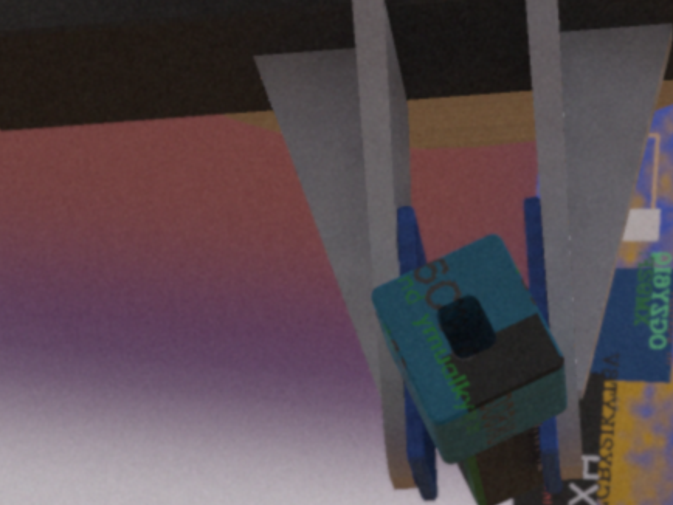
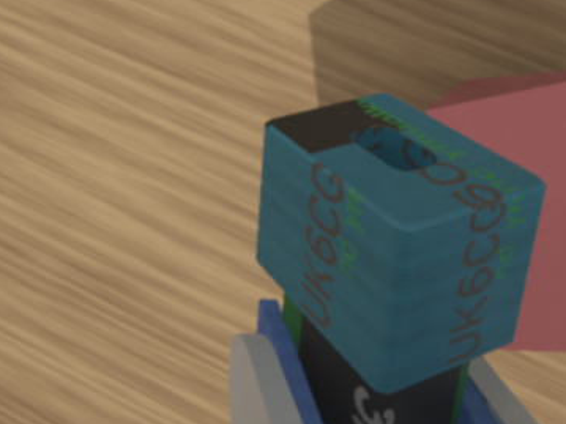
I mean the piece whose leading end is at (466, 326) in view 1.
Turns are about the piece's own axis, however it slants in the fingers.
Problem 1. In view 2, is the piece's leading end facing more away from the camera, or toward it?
Toward
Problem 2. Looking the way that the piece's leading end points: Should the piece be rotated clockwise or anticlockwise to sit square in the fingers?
Anticlockwise
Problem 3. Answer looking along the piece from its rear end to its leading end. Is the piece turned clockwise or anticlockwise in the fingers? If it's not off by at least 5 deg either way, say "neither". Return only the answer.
Clockwise
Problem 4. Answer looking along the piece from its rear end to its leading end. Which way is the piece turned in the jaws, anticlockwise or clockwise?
Clockwise
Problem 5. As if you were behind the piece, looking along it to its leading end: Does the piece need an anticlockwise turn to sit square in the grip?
Yes
